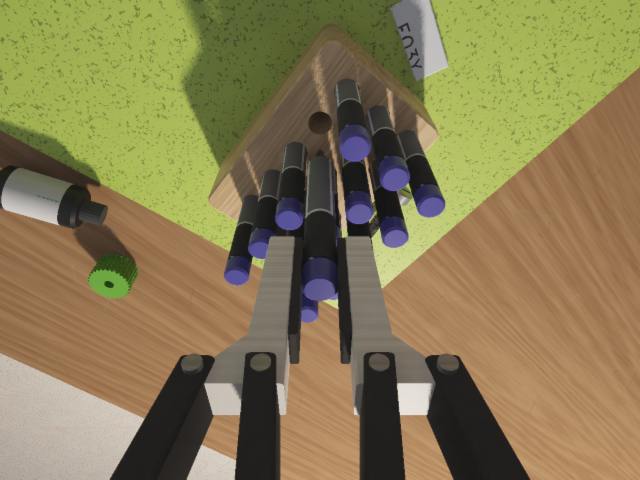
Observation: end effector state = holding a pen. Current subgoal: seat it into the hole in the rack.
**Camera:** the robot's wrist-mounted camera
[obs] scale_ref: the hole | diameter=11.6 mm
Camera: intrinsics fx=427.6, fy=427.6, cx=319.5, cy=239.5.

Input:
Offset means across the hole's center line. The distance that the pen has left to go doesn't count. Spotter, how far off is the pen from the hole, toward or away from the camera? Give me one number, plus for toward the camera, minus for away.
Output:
-7 mm

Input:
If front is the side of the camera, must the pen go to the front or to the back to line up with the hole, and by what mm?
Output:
To the front, 7 mm.

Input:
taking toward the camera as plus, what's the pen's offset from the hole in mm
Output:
-7 mm
